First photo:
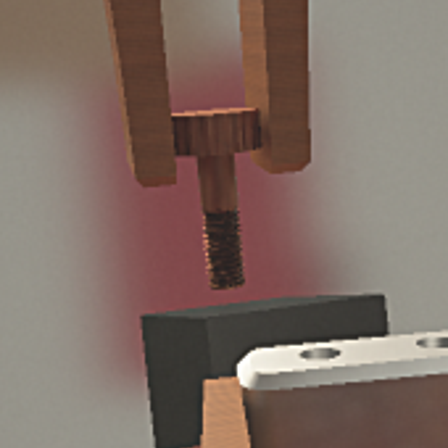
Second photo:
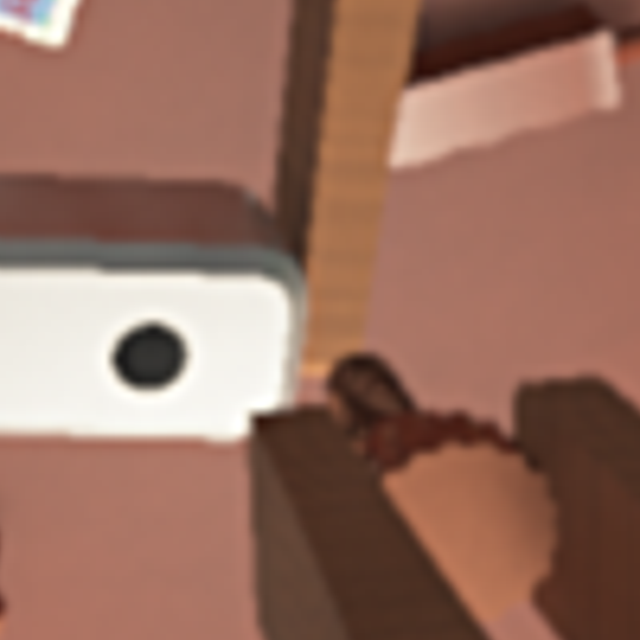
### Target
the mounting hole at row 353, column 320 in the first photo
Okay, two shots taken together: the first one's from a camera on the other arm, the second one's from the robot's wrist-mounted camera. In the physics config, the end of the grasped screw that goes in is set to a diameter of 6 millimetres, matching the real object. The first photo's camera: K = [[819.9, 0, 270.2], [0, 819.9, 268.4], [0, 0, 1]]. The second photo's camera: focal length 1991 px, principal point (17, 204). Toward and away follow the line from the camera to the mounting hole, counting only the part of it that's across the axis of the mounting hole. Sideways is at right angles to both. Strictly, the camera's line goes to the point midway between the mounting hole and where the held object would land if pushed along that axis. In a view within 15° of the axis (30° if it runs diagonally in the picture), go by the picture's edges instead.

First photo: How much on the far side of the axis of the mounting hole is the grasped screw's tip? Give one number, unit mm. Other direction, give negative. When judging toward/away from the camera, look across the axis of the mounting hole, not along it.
-6

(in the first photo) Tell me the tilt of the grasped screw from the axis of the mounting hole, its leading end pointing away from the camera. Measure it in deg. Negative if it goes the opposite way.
3.2
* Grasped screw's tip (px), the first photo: (227, 285)
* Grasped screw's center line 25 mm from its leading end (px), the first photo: (212, 125)
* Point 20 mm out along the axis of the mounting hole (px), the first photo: (312, 235)
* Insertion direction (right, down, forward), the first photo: [0.07, 0.98, 0.18]
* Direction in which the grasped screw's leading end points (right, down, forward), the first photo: [0.08, 0.97, 0.23]
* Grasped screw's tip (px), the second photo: (358, 382)
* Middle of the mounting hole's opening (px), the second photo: (150, 357)
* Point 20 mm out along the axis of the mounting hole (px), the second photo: (184, 468)
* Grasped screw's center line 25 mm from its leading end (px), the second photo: (449, 525)
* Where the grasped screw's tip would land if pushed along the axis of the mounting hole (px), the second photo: (321, 311)
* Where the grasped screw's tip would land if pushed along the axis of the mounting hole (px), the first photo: (234, 370)
